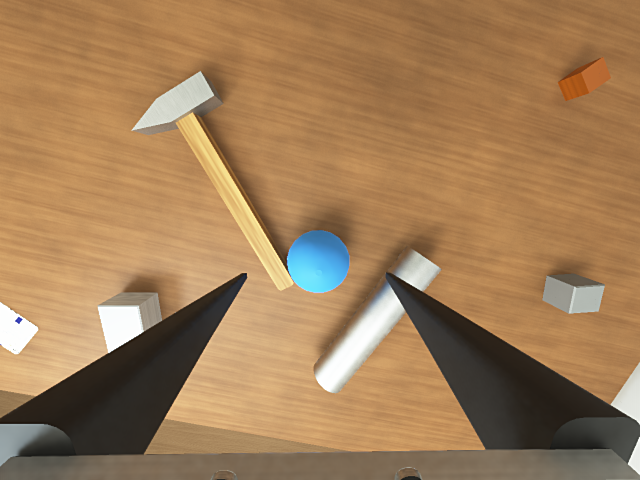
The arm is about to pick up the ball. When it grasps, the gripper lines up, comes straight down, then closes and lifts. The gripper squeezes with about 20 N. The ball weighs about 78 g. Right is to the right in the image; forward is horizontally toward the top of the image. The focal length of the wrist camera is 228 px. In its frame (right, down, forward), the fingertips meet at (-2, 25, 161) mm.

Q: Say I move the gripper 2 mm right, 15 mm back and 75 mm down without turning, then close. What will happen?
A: It's held firmly, and lifts cleanly.

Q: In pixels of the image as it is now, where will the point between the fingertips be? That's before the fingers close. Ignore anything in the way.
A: (319, 260)

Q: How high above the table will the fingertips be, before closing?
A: 26 mm

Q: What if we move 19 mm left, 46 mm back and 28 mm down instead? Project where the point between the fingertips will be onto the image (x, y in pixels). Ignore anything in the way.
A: (294, 311)

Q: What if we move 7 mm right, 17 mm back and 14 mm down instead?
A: (325, 288)
